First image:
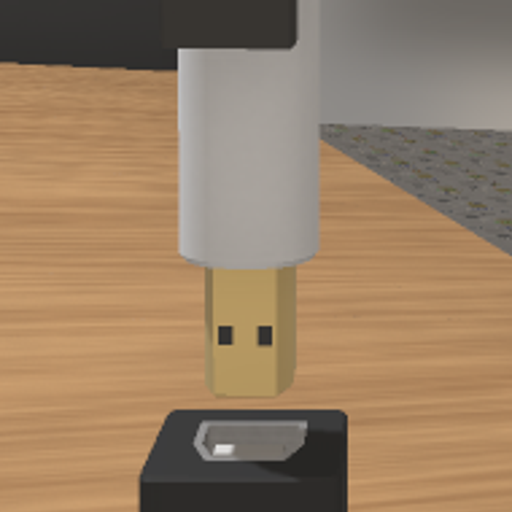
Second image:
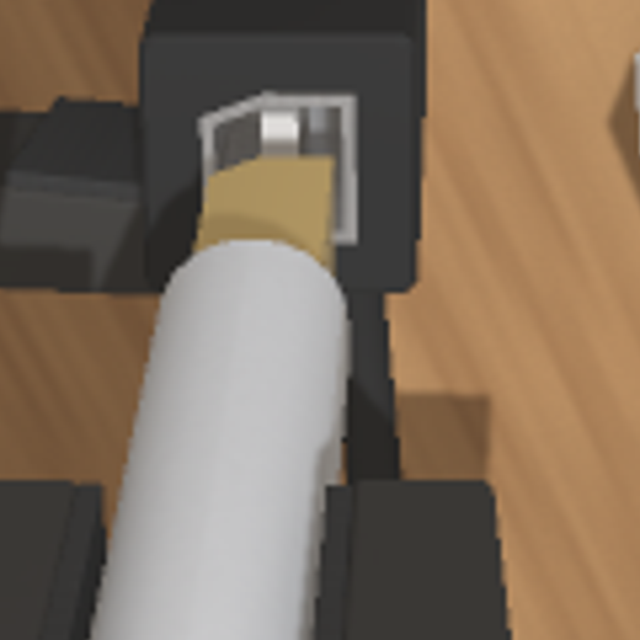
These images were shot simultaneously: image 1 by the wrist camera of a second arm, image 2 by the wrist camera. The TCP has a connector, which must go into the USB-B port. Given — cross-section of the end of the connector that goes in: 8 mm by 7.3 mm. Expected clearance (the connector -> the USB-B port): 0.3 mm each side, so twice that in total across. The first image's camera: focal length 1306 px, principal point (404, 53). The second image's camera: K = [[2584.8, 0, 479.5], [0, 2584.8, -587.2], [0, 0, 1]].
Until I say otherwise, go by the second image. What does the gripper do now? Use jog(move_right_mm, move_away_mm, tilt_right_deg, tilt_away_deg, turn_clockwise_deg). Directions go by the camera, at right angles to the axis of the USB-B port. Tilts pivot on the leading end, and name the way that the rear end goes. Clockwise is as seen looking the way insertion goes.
jog(0.0, 0.0, 0, 0, 0)
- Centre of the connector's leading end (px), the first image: (249, 384)
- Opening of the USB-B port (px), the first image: (249, 440)
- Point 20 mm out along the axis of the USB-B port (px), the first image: (249, 226)
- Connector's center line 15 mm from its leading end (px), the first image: (249, 223)
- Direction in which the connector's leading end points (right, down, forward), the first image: [-0.01, 1.00, 0.09]
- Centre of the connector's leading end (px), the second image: (272, 216)
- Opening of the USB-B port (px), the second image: (279, 169)
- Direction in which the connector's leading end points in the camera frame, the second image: [0.00, -0.24, 0.97]
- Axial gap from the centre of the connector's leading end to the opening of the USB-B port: 5.3 mm
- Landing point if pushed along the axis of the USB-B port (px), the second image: (279, 169)
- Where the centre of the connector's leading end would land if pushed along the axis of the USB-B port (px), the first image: (249, 440)
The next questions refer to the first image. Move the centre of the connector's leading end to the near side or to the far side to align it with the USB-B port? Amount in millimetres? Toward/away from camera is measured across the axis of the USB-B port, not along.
0.0 mm
